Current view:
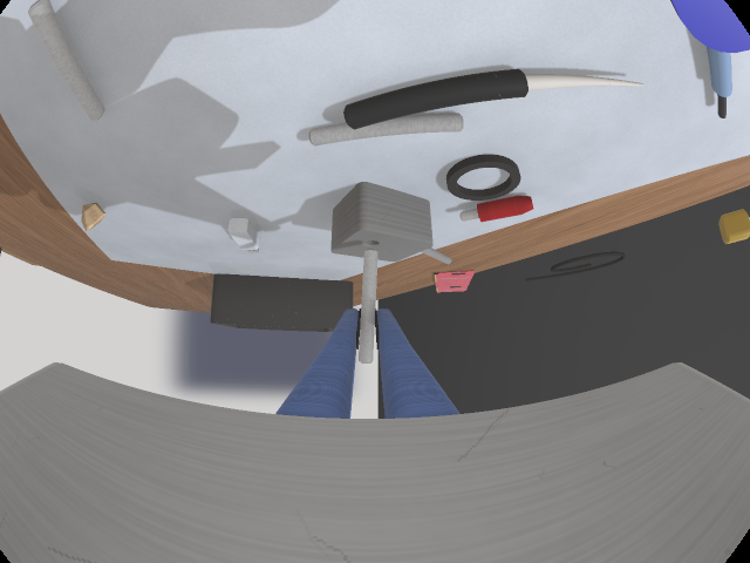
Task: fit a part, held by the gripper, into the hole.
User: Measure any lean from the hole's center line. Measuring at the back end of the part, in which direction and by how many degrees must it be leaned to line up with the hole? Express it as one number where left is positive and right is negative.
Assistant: -3°

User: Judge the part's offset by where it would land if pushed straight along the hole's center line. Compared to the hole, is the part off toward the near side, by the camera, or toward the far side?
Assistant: Toward the near side, 5.0 mm.

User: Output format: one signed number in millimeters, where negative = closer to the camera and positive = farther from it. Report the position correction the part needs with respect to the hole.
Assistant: 5.0

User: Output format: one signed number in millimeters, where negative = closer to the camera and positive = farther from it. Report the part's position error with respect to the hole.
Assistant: -5.0
